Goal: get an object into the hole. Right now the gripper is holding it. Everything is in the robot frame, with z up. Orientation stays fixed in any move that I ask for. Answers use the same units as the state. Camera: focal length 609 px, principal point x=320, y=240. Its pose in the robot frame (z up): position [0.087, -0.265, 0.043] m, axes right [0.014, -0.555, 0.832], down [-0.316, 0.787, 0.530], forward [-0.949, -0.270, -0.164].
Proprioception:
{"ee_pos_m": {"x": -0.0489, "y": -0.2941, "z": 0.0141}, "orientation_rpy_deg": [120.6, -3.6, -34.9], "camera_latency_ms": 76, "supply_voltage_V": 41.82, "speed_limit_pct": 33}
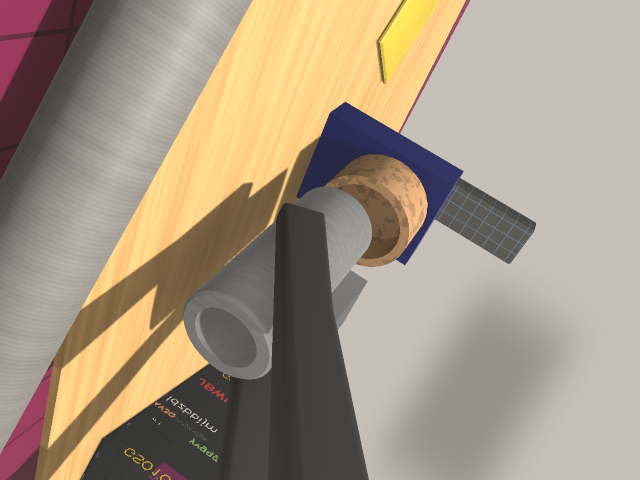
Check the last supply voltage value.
41.82 V
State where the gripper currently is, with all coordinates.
{"x": -0.0489, "y": -0.2941, "z": 0.0141}
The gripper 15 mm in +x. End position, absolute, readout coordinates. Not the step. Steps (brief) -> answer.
Now at {"x": -0.0489, "y": -0.2941, "z": 0.0141}
Move by {"x": 0.0150, "y": 0.0000, "z": 0.0000}
x: -0.0489 + 0.0150 = -0.0339
y: -0.2941 + 0.0000 = -0.2941
z: 0.0141 + 0.0000 = 0.0141
=> {"x": -0.0339, "y": -0.2941, "z": 0.0141}
